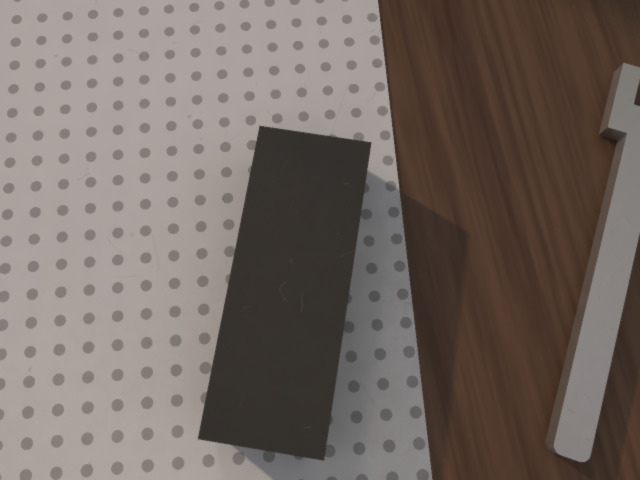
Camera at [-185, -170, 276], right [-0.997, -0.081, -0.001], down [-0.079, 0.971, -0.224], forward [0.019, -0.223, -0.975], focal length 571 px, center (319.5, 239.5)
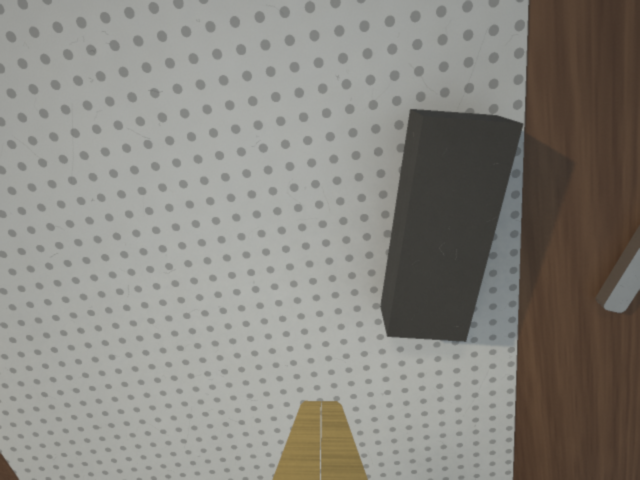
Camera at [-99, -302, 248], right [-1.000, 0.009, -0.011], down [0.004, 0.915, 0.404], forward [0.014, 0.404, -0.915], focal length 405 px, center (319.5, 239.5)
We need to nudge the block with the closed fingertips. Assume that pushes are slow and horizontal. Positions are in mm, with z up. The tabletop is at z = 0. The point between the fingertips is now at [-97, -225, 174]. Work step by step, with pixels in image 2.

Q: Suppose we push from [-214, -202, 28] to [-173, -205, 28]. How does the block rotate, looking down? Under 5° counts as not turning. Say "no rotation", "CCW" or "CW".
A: Center of mass: [439, 230]
Path: [520, 243] to [450, 239]
Looking along the push, its line passes 1 mm left of the center of mass.
That leaves almost no lever to turn it.
Answer: no rotation
